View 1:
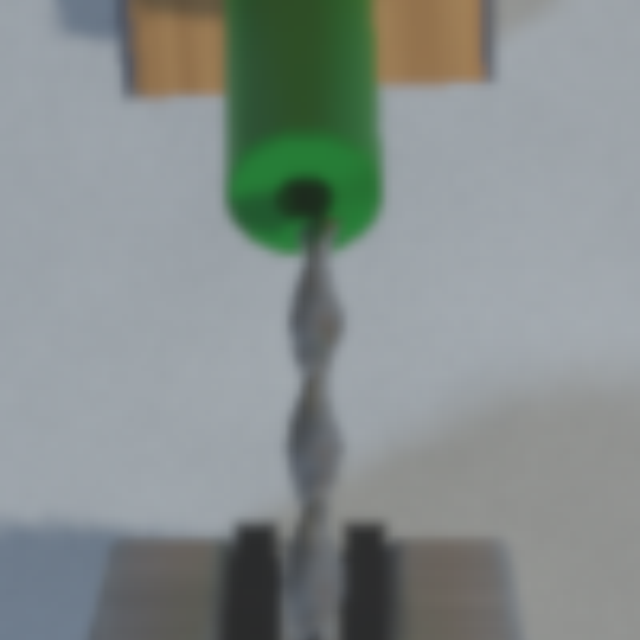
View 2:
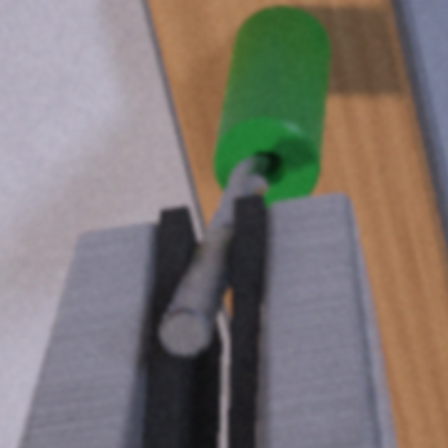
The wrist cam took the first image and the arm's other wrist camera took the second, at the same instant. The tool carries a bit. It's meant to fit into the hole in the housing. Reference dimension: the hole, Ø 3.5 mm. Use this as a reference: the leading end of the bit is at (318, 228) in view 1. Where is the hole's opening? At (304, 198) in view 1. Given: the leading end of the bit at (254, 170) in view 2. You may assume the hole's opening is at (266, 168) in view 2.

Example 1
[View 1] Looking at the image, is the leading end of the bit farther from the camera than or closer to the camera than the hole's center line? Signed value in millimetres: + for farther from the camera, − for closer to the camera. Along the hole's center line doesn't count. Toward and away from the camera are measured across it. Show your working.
View 1: leading end at (318, 228), hole at (304, 198)
View 2: leading end at (254, 170), hole at (266, 168)
Let g be the gap along the axis, d the offset away from view 1's camera, and s the offset to the right in view 1
s ≈ 0.8 mm
In view 1 it looks 1.7 mm out along the axis: 0.62 g + 0.79 d = 1.7
In view 2 it looks 0.3 mm out along the axis: 0.48 g - 0.83 d + 0.28 s = 0.3
Solving: g = 1.6 mm, d = 0.9 mm
=> +0.9
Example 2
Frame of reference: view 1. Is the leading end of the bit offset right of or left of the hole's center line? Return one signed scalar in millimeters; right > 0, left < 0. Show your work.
Leading end at (318, 228), hole at (304, 198)
Gap along the axis ≈ 1.7 mm
Pushed straight in, it lands at (318, 209)
Its miss has a component of 13.3 px right
Scale that way ≈ 17.14 px/mm
Offset = 13.3 / 17.14 = 0.8 mm
=> +0.8
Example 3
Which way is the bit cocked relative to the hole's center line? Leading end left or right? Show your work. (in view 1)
Leading end at (318, 228)
20 mm back along its center line: (314, 533)
If it were straight, that would be at (326, 464)
The difference has a component of 14.0 px left
At about 18.65 px/mm, that's 14.0 / 18.65 = 0.8 mm
Its tail end leans asin(0.8 / 20) = 2° that way, so its leading end points right
=> Right
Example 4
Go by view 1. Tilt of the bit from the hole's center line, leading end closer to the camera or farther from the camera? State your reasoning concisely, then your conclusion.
If it were straight, the bit would be seen about 39° from end-on
It's seen about 55° from end-on
Its tail end leans 55 - 39 = 16° farther from the camera, so its leading end points closer to the camera
=> Closer
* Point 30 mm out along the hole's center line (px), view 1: (314, 564)
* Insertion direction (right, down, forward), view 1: [-0.04, -0.54, 0.84]
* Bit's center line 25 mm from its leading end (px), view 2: (225, 238)
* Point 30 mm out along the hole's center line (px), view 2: (240, 361)
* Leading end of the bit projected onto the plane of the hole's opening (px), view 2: (255, 161)
